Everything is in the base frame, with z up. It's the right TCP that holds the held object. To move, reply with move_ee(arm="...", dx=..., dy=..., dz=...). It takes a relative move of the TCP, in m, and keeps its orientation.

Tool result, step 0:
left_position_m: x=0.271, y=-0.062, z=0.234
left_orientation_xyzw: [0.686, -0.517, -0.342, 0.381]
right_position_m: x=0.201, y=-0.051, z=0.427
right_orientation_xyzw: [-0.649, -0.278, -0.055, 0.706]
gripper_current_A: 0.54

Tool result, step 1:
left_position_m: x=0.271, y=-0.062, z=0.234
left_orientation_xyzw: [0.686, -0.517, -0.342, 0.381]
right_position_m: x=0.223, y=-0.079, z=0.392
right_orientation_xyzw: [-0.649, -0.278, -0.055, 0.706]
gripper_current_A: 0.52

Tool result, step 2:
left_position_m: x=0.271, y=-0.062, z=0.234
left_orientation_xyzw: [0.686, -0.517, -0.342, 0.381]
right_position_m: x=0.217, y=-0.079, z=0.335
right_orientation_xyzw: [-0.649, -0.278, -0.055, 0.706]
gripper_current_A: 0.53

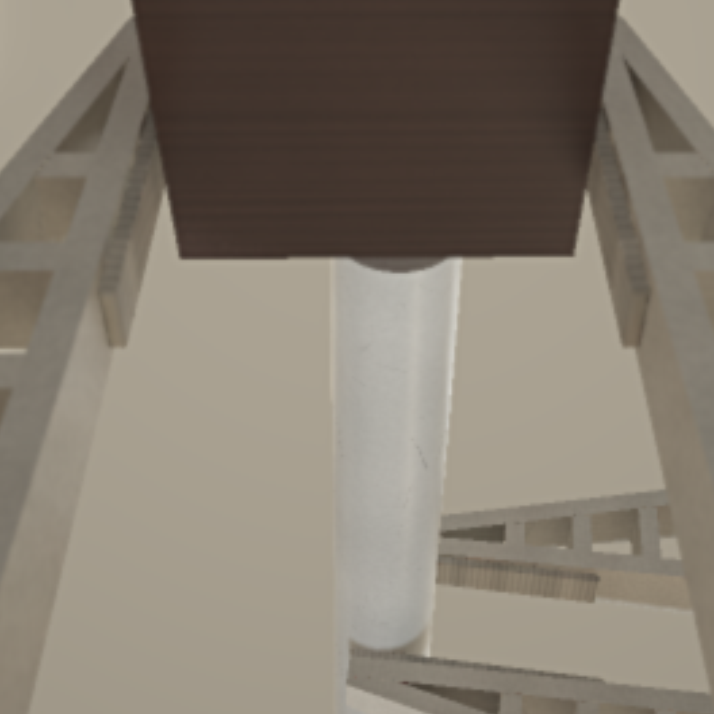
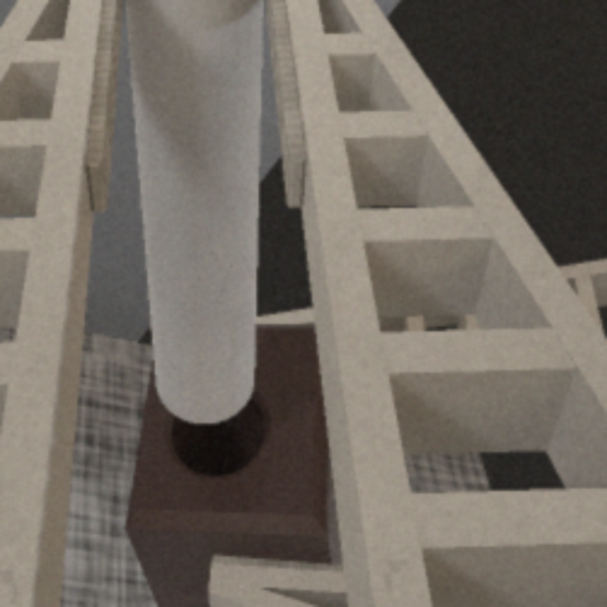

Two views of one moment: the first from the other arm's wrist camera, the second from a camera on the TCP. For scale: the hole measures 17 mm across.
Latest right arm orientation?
[-0.649, -0.278, -0.055, 0.706]
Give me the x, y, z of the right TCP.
x=0.217, y=-0.079, z=0.335
